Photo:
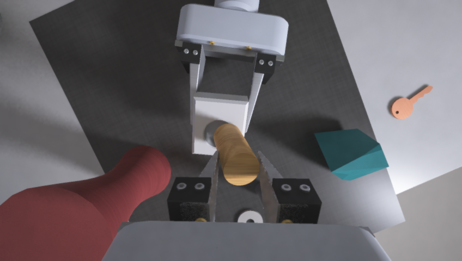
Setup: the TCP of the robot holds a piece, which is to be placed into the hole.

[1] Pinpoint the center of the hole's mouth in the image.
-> (218, 135)
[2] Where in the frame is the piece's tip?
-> (227, 136)
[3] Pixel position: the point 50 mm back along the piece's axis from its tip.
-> (240, 166)
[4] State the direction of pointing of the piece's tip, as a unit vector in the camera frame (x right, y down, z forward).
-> [-0.16, -0.38, 0.91]
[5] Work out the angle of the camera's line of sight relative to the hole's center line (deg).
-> 25°
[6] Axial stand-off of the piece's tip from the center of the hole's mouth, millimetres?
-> 3 mm
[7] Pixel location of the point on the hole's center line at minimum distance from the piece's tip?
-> (218, 136)
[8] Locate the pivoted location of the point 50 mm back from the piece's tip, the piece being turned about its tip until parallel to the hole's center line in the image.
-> (226, 167)
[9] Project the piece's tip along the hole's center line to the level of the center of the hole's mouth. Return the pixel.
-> (227, 135)
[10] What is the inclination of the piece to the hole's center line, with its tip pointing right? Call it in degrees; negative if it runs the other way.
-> -11
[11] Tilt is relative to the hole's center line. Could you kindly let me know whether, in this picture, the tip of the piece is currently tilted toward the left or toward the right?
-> The tip is tilted toward the left.
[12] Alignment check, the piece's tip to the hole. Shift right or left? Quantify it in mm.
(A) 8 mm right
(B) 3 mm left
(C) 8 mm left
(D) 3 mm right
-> C
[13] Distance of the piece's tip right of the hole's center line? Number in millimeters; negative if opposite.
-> 8
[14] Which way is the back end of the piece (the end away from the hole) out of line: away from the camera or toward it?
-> Toward it
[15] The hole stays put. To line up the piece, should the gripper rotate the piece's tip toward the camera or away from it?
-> Rotate the tip 2° toward the camera.
